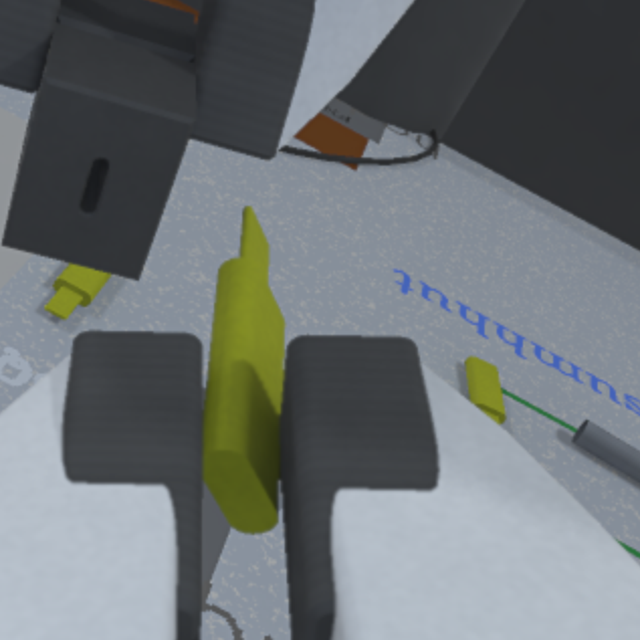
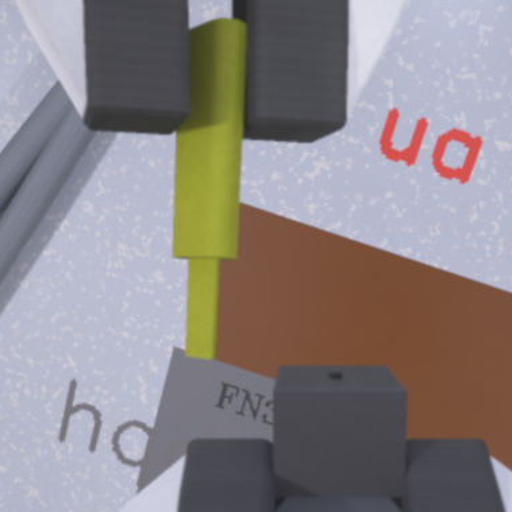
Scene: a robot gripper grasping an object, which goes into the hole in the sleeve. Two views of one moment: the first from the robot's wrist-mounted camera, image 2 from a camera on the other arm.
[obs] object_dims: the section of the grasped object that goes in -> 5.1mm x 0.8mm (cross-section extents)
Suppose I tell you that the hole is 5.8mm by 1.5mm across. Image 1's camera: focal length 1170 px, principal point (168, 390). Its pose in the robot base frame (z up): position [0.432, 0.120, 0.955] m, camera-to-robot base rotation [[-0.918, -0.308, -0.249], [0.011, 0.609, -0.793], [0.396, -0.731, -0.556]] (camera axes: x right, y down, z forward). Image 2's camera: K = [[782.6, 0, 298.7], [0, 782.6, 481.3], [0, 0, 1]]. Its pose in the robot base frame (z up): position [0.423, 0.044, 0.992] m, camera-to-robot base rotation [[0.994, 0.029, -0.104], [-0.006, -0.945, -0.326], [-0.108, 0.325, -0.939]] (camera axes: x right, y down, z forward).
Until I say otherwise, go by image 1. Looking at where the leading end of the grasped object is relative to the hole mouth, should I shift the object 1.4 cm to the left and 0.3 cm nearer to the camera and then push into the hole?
No. Swing the object's tail end 5 deg to the right and 3 deg nearer to the camera, pivoting on its leading end. Turn it 41 deg clockwise, as seen from its tail end. Then make that move, and slide it straight in.

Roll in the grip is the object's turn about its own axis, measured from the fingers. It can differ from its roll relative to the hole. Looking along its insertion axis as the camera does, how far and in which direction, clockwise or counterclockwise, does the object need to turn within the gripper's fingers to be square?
It needs to turn 24° clockwise in the fingers.

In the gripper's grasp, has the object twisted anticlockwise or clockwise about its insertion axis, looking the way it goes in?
Anticlockwise

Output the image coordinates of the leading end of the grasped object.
(256, 227)

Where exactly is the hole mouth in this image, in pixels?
(94, 187)

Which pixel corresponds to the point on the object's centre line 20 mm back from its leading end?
(246, 381)

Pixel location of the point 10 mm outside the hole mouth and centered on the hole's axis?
(87, 251)

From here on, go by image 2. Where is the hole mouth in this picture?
(336, 375)

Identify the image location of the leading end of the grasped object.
(199, 357)

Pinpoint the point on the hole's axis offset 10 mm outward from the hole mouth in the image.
(337, 279)

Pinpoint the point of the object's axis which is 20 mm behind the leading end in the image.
(207, 156)

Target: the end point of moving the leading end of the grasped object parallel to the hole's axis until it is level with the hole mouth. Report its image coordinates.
(200, 377)

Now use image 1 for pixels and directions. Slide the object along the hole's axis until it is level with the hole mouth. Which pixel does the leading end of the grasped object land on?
(255, 215)
